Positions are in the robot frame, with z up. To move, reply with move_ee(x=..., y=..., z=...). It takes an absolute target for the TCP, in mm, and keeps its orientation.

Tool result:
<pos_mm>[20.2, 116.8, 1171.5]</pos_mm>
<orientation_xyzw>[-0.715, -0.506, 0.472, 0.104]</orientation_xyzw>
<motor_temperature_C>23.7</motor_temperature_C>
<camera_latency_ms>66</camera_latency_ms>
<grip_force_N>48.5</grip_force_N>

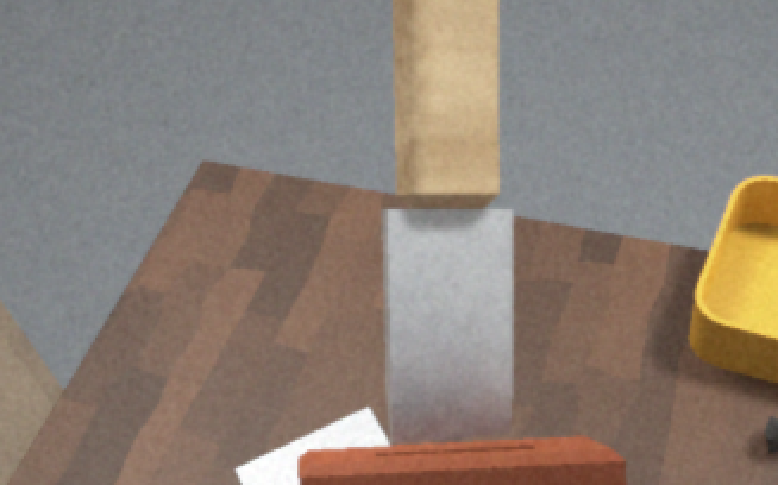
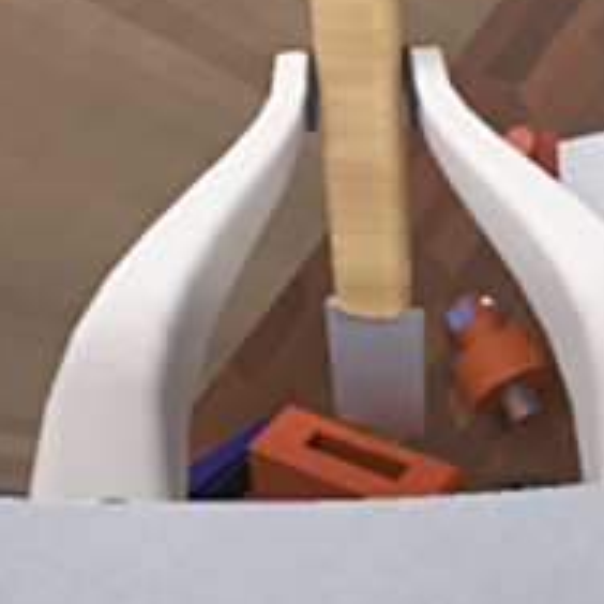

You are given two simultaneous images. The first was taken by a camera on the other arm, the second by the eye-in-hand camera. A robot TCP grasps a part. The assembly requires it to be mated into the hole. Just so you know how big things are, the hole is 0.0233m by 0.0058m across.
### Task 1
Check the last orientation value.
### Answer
[-0.715, -0.506, 0.472, 0.104]
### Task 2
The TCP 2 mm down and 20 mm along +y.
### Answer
move_ee(x=20.2, y=136.8, z=1169.5)
